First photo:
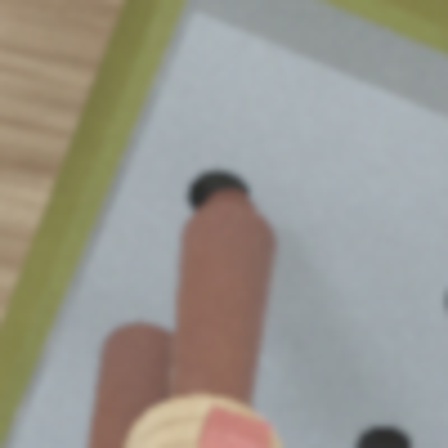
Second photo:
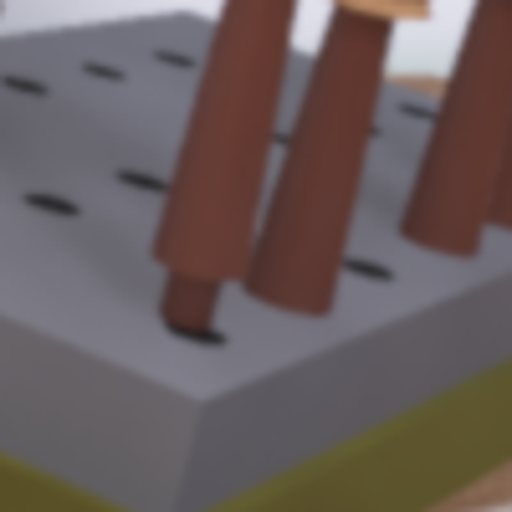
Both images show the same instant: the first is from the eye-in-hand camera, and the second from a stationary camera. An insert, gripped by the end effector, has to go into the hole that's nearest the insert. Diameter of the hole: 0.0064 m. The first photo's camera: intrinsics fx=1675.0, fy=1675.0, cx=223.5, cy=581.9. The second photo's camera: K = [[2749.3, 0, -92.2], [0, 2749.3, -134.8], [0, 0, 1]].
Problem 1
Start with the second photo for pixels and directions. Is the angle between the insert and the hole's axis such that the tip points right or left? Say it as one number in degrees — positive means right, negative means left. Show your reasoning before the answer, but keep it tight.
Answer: Tip at [184, 320]
30 mm back along its center line: [253, 32]
If it were straight, that would be at [260, 33]
The difference has a component of 7.1 px left
At about 10.33 px/mm, that's 7.1 / 10.33 = 0.7 mm
Its tail end leans asin(0.7 / 30) = 1° that way, so its tip points right
=> 1
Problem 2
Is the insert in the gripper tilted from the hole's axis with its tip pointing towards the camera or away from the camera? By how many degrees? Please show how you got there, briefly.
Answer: If it were straight, the insert would be seen about 73° from end-on
It's seen about 73° from end-on
Its tail end leans 73 - 73 = 0°
=> 0 degrees
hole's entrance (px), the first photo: [219, 197]
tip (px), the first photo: [231, 212]
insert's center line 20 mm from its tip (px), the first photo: [219, 328]
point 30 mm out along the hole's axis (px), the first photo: [190, 380]
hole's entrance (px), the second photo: [195, 332]
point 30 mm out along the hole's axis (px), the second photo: [271, 44]
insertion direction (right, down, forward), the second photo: [-0.23, 0.96, 0.16]
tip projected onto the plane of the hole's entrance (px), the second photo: [183, 325]
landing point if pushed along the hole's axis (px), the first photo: [232, 209]
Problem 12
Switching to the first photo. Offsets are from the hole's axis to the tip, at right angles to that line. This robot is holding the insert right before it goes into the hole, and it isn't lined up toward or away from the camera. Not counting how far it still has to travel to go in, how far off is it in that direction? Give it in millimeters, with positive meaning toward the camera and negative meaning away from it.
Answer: -1.2 mm
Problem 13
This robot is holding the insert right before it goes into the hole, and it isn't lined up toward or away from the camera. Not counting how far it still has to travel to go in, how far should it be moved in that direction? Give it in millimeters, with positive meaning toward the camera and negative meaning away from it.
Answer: +1.2 mm
